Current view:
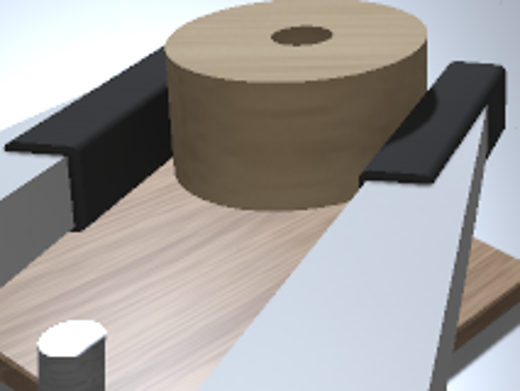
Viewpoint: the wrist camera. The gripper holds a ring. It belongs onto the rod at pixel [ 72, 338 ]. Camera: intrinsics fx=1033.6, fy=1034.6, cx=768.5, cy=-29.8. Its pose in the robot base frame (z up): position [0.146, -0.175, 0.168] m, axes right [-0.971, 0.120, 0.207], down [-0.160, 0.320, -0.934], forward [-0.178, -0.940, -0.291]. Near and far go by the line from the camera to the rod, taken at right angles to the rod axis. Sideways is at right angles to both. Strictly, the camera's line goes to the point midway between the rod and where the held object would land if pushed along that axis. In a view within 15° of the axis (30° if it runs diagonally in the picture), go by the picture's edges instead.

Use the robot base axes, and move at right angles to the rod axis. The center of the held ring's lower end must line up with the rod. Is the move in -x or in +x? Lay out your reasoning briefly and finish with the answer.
Move right ≈ -24.2 mm, along [-0.95, -0.33, 0.00]
Move away from the camera ≈ -10.7 mm, along [0.33, -0.95, 0.00]
x: -24.2 × -0.95 + -10.7 × 0.33 = 19.5 mm
Final answer: +x
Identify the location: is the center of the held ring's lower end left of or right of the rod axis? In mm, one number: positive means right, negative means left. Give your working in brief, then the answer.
Lower end at (306, 154), rod at (72, 338)
Gap along the axis ≈ 17.0 mm
Pushed straight on, it lands at (297, 265)
Its miss has a component of 221.2 px right
Scale that way ≈ 9.13 px/mm
Offset = 221.2 / 9.13 = 24.2 mm
Final answer: 24.2
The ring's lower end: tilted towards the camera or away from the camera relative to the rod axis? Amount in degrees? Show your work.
If it were straight, the ring would be seen about 60° from end-on
It's seen about 64° from end-on
Its top leans 64 - 60 = 4° away from the camera, so its lower end points towards the camera
Final answer: towards, 4°
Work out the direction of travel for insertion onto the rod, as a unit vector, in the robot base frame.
[0.00, 0.00, -1.00]
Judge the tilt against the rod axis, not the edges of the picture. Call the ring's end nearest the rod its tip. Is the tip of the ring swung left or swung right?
It's swung right.
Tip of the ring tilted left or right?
Right
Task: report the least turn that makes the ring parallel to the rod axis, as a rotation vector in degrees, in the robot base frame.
[-2, -7, 0]
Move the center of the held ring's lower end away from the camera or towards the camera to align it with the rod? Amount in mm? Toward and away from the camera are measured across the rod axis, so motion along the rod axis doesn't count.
towards, 10.7 mm
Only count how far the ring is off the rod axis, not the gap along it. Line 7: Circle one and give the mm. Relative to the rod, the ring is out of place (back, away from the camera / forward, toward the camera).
Back, away from the camera, 10.7 mm
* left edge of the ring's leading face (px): (174, 169)
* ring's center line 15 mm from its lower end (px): (302, 46)
